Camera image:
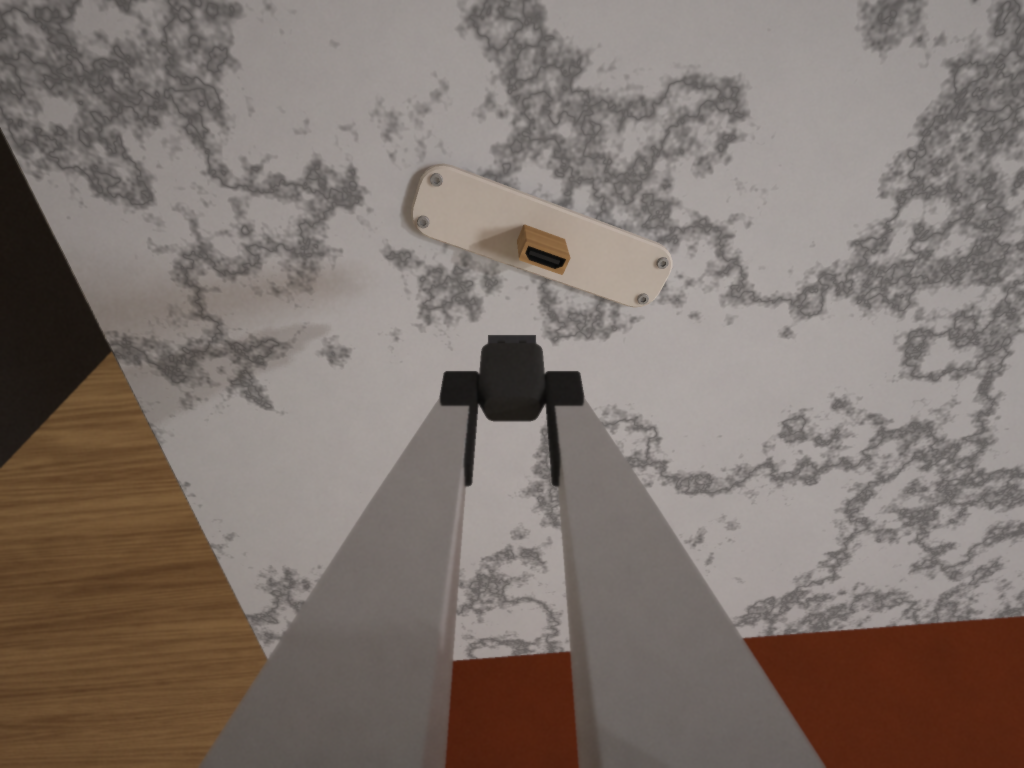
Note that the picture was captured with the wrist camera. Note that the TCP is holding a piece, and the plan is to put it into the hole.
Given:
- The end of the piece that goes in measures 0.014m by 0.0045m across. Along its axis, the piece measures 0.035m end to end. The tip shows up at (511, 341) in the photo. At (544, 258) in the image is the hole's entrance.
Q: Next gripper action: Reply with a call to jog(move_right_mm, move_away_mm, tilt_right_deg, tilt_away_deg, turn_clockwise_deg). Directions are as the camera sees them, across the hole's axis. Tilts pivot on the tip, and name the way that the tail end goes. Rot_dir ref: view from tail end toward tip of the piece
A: jog(13.9, -6.3, 2, 2, 21)
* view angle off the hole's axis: 23°
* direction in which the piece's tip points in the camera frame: [0.00, -0.54, 0.84]
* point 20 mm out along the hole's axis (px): (549, 283)
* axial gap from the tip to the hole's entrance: 43 mm
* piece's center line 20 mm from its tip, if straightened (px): (514, 378)
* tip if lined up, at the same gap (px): (556, 316)
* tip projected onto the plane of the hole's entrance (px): (507, 280)
